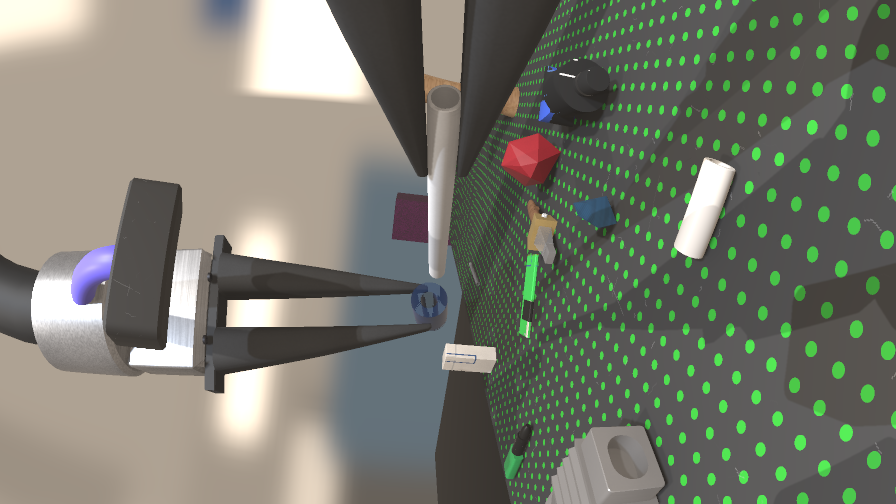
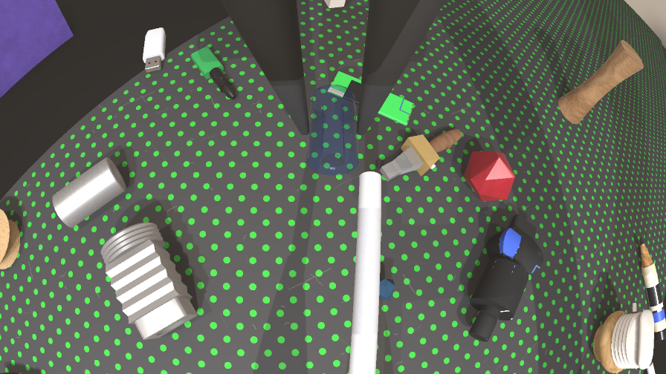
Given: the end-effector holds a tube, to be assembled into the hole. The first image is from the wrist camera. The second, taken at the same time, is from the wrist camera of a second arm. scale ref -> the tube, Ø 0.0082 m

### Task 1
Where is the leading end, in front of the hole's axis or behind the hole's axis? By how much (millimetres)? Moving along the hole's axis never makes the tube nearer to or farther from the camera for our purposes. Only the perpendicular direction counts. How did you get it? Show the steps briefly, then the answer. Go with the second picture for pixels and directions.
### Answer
The second picture: leading end at (370, 177), hole at (333, 162)
The first picture: leading end at (436, 270), hole at (429, 299)
Let g be the gap along the axis, d the offset away from the second picture's camera, and s the offset to the right in the second picture
s ≈ 13.7 mm
In the second picture it looks 5.5 mm out along the axis: 0.83 g + 0.56 d - 0.04 s = 5.5
In the first picture it looks 5.5 mm across the axis (right is positive): 1.0 d - 0.04 s = 5.5
Solving: g = 3.2 mm, d = 6.0 mm
Answer: behind, 6.0 mm
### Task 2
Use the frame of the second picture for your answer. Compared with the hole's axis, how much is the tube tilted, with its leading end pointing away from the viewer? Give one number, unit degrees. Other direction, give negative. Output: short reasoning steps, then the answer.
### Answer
If it were straight, the tube would be seen about 59° from end-on
It's seen about 60° from end-on
Its rear end leans 60 - 59 = 1° away from the viewer, so its leading end points toward the viewer
Answer: -1
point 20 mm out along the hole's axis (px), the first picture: (427, 287)
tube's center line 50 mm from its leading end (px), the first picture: (438, 235)
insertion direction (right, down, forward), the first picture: [-0.01, 0.39, 0.92]
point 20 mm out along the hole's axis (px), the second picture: (333, 211)
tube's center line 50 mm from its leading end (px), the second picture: (365, 313)
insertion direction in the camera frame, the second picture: [0.00, -0.87, 0.49]
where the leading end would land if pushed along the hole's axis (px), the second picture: (369, 170)
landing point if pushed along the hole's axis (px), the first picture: (437, 272)
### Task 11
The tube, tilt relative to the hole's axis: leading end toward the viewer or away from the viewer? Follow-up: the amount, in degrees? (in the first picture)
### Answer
away, 4 deg
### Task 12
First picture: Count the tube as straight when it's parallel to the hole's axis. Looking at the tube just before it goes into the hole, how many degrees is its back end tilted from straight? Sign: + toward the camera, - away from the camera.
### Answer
+4°
